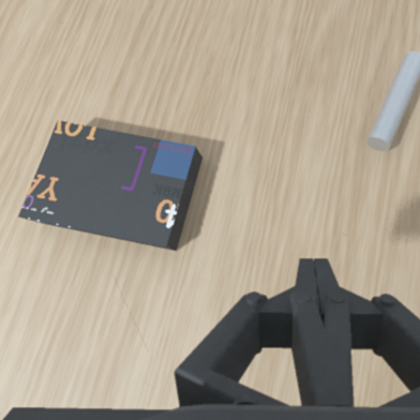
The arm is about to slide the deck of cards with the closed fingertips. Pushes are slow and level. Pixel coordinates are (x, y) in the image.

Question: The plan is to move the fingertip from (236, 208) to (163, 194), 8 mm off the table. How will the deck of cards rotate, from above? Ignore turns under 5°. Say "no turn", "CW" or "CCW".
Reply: no turn
